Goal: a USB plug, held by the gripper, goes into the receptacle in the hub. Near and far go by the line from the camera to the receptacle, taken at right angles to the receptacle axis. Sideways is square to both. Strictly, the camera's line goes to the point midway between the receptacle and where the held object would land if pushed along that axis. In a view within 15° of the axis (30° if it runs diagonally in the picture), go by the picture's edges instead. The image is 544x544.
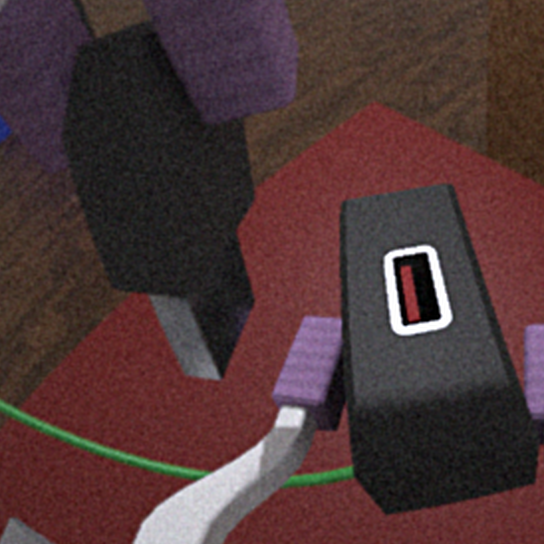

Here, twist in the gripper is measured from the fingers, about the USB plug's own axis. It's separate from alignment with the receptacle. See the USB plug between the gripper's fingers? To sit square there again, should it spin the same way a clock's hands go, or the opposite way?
It should spin the opposite way to a clock's hands, by 9.2°.

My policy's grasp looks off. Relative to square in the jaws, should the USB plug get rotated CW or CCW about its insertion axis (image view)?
CCW

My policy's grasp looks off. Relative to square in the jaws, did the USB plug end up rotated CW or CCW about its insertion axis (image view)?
CW

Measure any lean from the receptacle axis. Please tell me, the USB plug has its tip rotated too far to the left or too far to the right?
Too far to the left.

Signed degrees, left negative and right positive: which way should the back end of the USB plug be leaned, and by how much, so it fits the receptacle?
-8.4°

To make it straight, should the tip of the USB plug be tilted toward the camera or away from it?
The tip should be tilted 4.0° away from the camera.

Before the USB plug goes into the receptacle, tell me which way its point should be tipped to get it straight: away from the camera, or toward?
Away

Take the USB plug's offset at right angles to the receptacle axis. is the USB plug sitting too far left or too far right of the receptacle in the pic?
too far left

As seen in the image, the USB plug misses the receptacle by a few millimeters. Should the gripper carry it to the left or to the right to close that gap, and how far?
To the right, 23.6 mm

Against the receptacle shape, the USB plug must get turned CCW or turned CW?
CCW

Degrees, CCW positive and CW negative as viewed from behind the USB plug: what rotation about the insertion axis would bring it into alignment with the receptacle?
9.9°

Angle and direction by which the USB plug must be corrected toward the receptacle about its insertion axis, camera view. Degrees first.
9.9° counterclockwise

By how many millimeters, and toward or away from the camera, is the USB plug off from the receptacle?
3.6 mm toward the camera.

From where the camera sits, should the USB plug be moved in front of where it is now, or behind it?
behind

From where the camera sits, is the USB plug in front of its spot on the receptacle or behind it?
in front
